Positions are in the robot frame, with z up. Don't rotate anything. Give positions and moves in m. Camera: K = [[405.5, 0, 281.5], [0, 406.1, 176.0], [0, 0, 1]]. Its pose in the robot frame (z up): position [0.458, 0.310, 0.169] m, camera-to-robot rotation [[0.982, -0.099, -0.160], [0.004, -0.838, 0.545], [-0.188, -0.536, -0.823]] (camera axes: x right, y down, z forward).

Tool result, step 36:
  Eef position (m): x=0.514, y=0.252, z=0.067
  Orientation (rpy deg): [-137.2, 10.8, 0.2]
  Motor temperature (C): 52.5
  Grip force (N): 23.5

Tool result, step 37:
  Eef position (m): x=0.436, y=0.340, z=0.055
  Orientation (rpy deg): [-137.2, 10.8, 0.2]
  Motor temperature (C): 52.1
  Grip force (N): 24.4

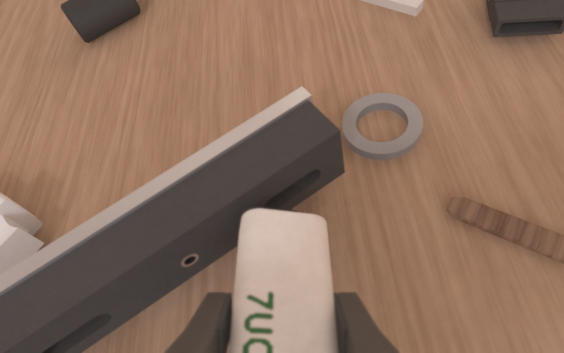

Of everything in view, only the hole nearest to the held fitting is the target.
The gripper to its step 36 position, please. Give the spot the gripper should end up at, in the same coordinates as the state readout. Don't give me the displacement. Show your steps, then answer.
Now at x=0.436, y=0.340, z=0.055
Move by x=0.078, y=-0.088, z=0.012
x: 0.436 + 0.078 = 0.514
y: 0.340 - 0.088 = 0.252
z: 0.055 + 0.012 = 0.067
Answer: x=0.514, y=0.252, z=0.067
